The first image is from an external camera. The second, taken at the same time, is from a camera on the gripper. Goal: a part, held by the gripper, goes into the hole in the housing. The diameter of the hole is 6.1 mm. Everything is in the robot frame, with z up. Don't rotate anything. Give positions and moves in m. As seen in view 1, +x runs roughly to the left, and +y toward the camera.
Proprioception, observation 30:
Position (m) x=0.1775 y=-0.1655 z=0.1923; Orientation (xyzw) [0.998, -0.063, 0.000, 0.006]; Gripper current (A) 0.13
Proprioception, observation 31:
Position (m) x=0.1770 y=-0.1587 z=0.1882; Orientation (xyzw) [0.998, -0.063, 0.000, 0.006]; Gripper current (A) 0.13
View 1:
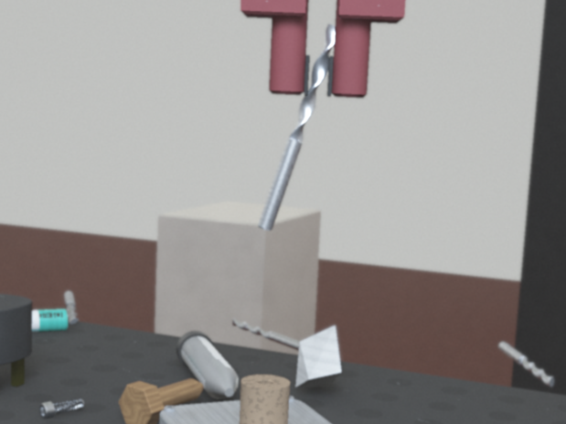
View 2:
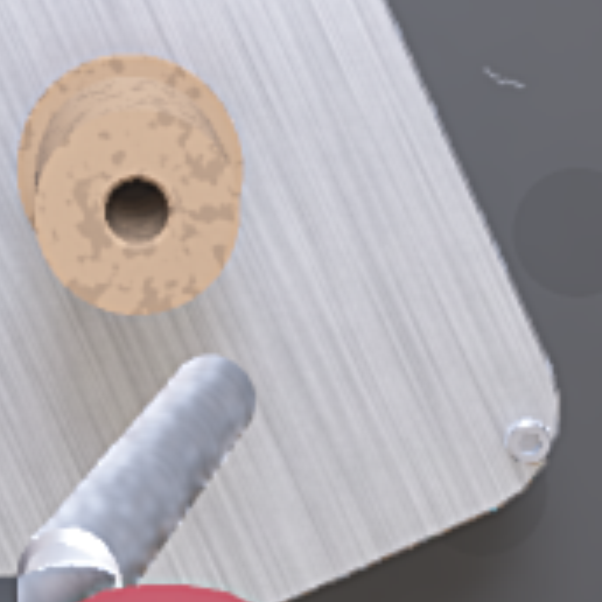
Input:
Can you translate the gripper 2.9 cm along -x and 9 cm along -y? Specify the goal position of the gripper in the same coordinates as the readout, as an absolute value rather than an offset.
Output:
x=0.1480 y=-0.2487 z=0.1882
